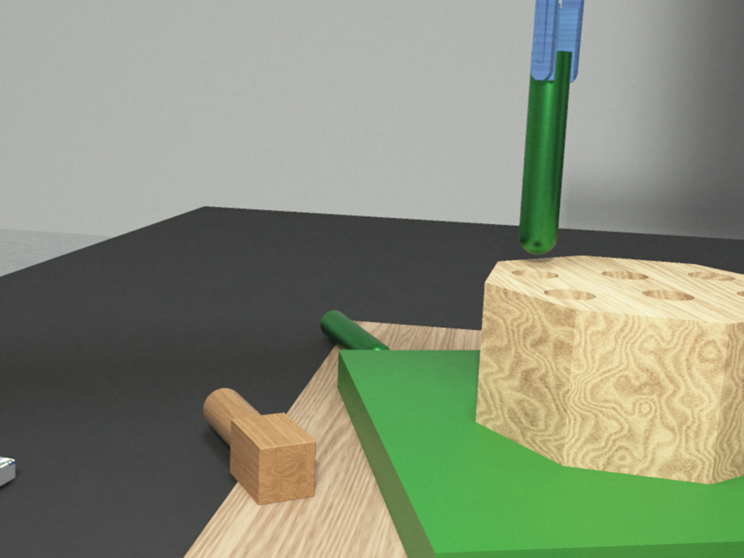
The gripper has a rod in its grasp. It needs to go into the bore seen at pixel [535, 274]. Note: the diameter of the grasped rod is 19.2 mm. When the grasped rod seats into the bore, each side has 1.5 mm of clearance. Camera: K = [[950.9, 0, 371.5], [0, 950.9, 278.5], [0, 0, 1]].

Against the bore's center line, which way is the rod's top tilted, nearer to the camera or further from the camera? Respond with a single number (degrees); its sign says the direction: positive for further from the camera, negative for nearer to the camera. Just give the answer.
0
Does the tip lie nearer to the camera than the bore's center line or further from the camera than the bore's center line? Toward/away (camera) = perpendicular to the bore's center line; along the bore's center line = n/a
Further
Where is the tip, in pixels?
(536, 254)
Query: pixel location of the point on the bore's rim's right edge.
(558, 275)
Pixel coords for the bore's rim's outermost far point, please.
(535, 270)
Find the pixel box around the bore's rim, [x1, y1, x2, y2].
[511, 269, 558, 278]
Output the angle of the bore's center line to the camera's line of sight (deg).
80°
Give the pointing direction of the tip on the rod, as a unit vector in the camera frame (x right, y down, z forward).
[-0.04, 0.98, 0.19]
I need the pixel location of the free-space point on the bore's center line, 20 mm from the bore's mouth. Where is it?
(538, 232)
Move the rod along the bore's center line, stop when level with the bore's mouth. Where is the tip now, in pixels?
(535, 265)
